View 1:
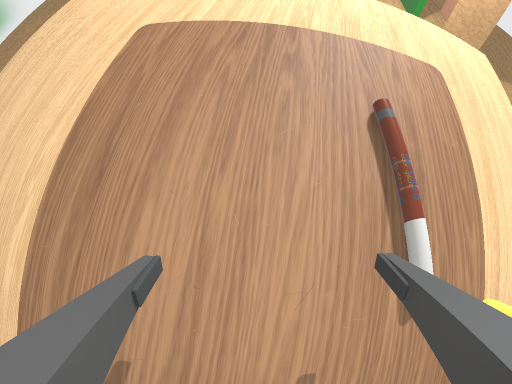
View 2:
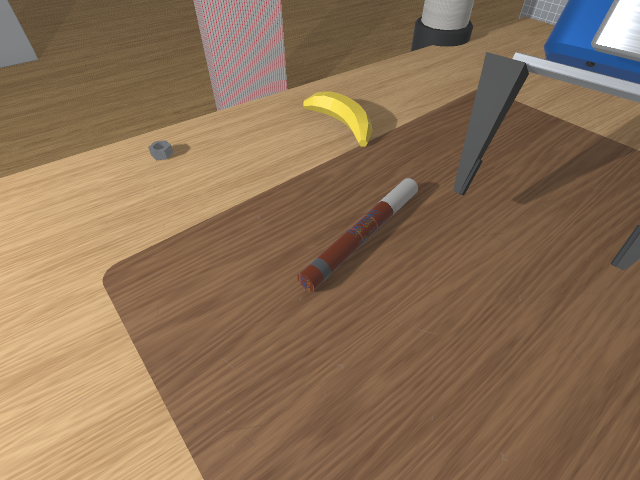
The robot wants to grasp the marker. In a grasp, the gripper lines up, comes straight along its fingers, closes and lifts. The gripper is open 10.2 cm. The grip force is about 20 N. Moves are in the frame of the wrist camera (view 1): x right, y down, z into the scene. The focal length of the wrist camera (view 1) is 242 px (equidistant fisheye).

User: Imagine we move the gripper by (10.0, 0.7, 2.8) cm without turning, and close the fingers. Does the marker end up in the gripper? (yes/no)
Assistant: yes

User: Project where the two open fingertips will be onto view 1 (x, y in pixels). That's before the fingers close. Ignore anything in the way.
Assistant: (349, 259) and (463, 244)
